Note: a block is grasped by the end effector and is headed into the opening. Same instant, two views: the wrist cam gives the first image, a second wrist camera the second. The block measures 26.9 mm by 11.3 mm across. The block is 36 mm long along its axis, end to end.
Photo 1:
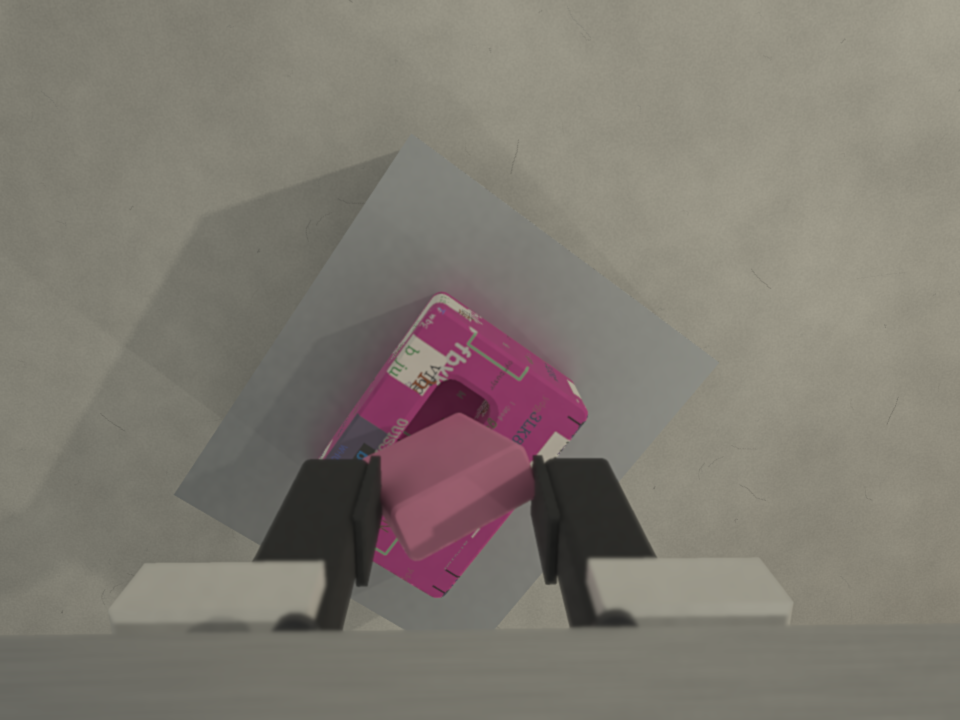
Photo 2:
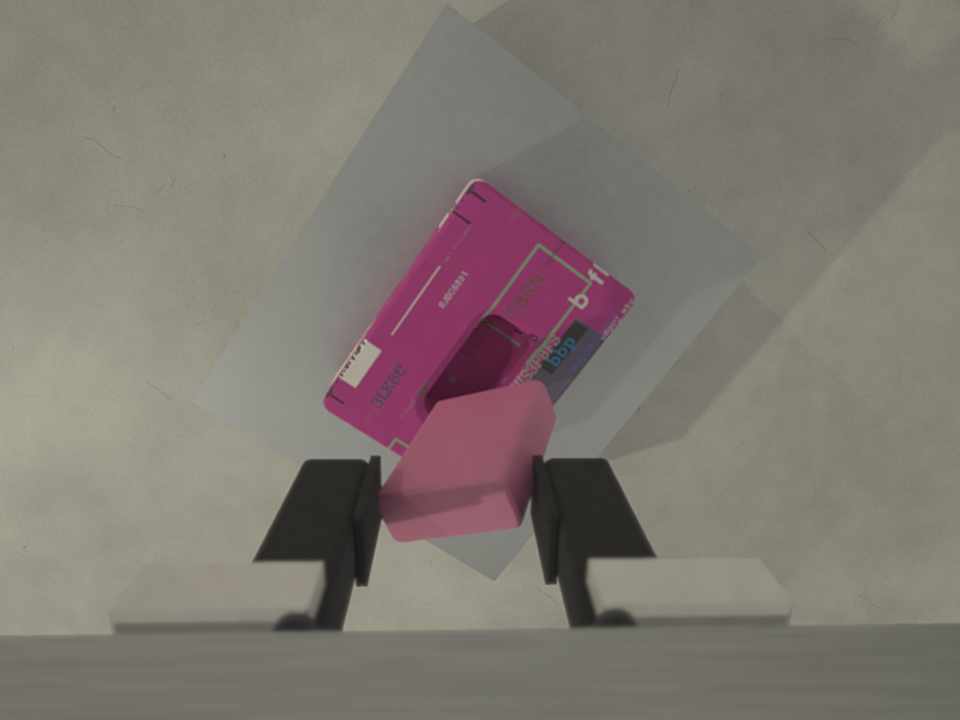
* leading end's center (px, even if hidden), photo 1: (419, 456)

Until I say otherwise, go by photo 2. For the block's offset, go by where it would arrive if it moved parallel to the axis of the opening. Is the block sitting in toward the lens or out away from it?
out

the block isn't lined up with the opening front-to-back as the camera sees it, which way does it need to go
forward, toward the camera
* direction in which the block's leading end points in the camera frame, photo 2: [0.27, -0.44, 0.86]

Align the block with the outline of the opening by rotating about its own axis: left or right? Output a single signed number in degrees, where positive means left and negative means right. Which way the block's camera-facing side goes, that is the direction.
34

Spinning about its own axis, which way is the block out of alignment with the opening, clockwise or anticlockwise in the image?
It's out clockwise.

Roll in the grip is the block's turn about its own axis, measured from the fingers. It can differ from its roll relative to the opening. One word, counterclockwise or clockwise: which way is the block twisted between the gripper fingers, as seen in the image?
counterclockwise

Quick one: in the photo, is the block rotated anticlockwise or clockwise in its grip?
It's rotated anticlockwise in its grip.
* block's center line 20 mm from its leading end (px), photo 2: (470, 461)
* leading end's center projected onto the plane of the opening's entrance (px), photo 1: (423, 430)
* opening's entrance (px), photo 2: (478, 378)

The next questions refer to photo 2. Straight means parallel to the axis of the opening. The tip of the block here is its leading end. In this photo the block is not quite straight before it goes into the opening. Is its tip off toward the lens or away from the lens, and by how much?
Toward the lens, 7°

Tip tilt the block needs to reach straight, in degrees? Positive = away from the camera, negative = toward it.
+7°
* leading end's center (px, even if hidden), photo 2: (495, 411)
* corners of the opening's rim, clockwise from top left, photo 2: (490, 309), (541, 345), (467, 442), (416, 409)
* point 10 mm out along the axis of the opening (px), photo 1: (434, 456)
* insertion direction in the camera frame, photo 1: [-0.02, -0.27, 0.96]
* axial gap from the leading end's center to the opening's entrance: 1.58 cm
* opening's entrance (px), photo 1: (436, 440)
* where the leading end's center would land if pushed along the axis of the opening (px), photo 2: (490, 387)
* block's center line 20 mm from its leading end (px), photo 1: (443, 479)
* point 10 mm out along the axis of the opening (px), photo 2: (480, 391)
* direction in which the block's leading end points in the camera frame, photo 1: [-0.33, -0.09, 0.94]
